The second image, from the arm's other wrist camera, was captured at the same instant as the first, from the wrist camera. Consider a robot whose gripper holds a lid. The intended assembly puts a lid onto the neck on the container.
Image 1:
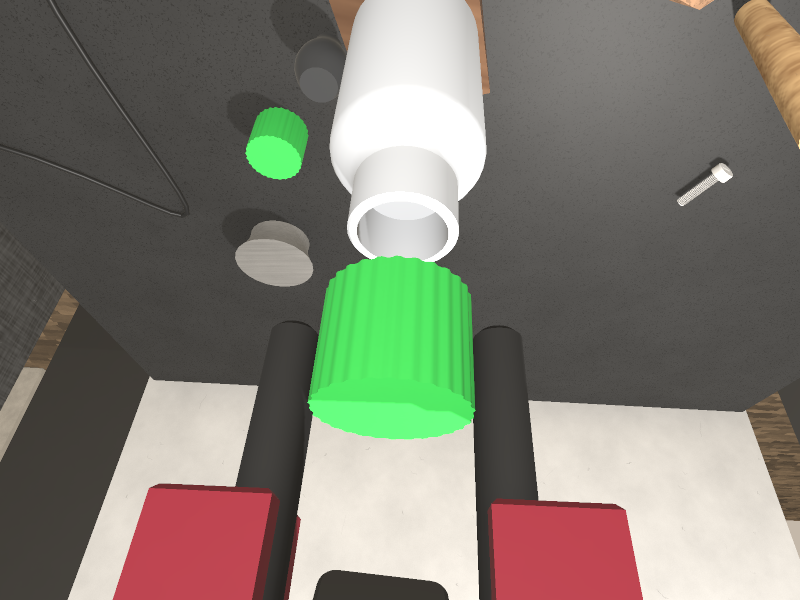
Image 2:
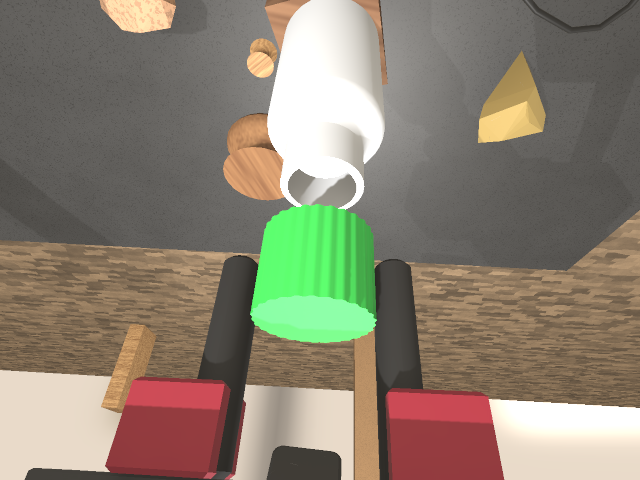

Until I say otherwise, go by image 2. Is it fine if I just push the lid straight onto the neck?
Yes. It's lined up and straight, so slide it straight on.
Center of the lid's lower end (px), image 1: (398, 301)
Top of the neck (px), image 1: (402, 234)
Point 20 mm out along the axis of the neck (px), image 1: (398, 302)
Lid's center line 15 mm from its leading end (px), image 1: (394, 361)
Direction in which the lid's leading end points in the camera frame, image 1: [0.05, -0.83, 0.56]
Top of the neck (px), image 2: (321, 188)
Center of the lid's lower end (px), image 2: (318, 238)
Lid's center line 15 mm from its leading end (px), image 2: (315, 284)
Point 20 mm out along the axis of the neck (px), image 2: (318, 238)
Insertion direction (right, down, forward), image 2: [0.05, -0.83, 0.56]
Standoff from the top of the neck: 19.9 mm
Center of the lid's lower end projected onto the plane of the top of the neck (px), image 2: (321, 188)
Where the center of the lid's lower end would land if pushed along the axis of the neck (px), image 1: (402, 234)
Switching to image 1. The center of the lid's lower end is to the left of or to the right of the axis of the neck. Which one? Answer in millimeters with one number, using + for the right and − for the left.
0.0
